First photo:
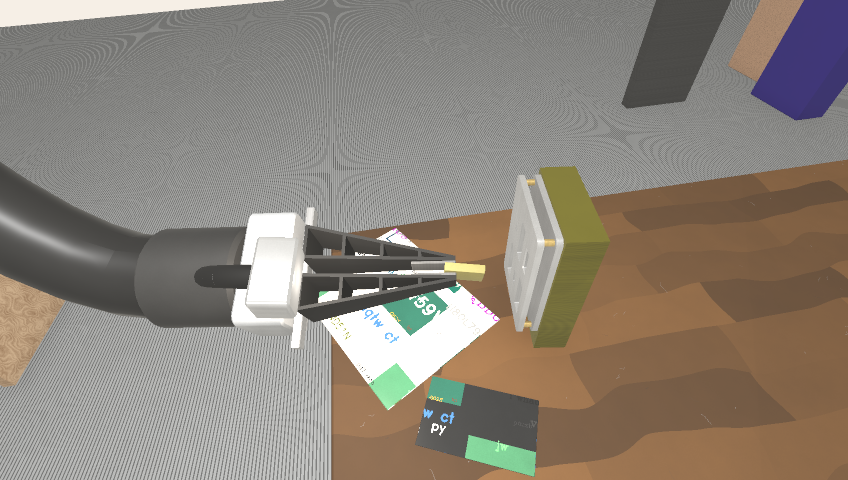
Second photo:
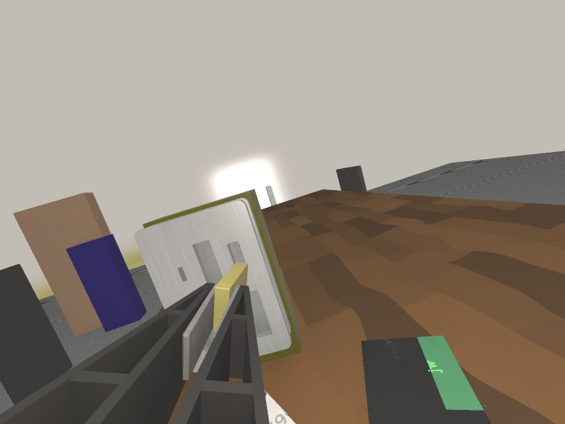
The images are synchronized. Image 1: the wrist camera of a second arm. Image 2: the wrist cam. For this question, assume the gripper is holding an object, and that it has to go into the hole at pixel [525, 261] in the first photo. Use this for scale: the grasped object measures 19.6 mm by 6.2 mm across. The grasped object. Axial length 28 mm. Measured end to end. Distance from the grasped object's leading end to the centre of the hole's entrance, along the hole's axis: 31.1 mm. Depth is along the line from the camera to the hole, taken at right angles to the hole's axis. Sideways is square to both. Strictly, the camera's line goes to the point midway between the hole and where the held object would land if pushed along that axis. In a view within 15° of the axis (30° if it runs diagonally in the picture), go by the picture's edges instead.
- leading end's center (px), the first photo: (483, 273)
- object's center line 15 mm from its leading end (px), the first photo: (462, 271)
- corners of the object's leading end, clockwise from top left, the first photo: (485, 265), (485, 273), (481, 281), (482, 273)
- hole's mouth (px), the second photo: (237, 258)
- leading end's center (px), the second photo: (241, 280)
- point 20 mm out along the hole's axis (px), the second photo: (230, 271)
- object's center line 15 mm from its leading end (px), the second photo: (231, 294)
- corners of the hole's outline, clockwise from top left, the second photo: (227, 245), (237, 242), (247, 270), (237, 273)
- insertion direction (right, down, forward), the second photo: [0.01, -0.17, 0.99]
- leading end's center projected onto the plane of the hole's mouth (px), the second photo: (250, 258)
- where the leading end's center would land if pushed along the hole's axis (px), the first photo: (526, 272)
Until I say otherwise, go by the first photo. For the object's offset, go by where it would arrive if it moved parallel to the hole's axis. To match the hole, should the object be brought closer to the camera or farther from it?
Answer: Farther
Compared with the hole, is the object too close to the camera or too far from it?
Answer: Too close
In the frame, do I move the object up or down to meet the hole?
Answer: up
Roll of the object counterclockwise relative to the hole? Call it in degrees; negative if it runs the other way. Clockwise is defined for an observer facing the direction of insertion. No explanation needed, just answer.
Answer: -21
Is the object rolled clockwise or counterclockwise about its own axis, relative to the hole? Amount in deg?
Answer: 21 degrees clockwise
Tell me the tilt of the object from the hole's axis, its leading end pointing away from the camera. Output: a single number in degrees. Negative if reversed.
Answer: -1
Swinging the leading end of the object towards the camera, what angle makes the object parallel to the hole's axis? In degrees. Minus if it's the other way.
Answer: -1
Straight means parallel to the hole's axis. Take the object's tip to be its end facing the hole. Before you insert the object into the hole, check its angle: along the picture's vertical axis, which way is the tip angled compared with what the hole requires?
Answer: Down
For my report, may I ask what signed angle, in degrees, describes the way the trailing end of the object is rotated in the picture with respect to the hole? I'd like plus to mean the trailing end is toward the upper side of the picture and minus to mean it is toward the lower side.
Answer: +6°
